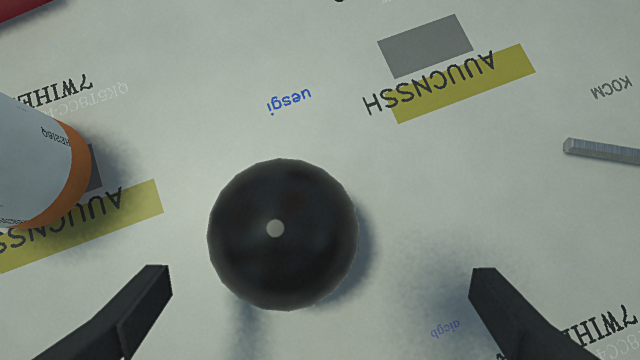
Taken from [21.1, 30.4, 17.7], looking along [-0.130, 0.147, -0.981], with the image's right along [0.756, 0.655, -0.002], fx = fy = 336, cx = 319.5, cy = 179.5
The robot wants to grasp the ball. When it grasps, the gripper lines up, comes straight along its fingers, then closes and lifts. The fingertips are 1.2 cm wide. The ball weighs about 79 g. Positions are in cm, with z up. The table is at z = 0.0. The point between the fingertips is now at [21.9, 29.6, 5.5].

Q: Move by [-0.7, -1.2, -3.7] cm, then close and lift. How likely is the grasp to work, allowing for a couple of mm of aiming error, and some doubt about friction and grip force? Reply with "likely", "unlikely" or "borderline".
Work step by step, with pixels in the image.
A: Open fingertips: [176, 283] and [406, 285]
Their height above the table: 1.9 cm
Way in: clear.
The fingers overlap it by 2.4 cm from their tips.
They meet a corner or a slope.
That's too steep for friction to hold.
Answer: unlikely

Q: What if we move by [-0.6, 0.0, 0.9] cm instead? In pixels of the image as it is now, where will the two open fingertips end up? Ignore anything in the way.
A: [144, 270] and [466, 273]

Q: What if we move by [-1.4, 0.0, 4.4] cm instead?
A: [42, 257] and [505, 261]
